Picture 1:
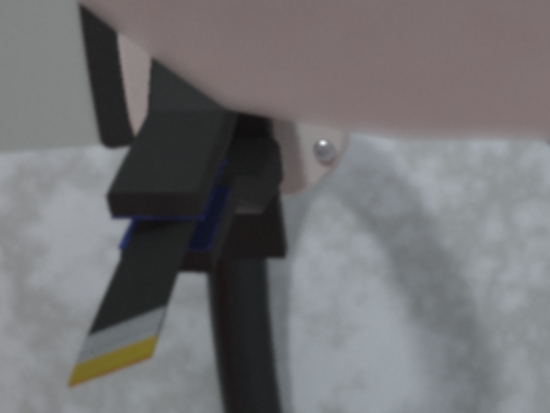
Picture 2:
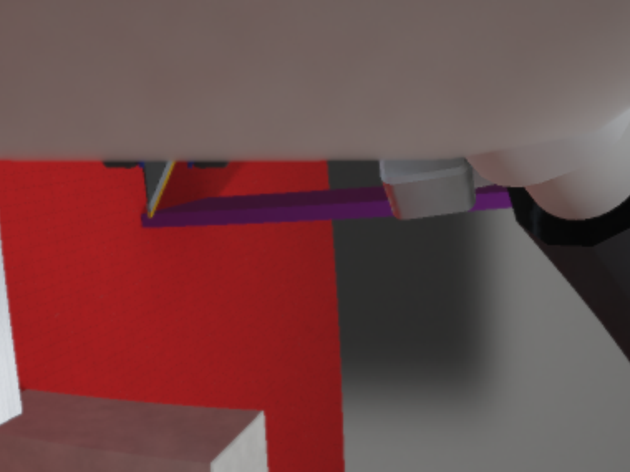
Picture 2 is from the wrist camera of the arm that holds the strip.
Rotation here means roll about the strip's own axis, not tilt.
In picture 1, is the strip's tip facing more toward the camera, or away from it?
toward
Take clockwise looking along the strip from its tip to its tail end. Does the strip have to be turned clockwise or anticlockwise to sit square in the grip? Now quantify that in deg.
clockwise, 22°
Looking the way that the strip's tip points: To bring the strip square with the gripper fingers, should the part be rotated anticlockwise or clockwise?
anticlockwise
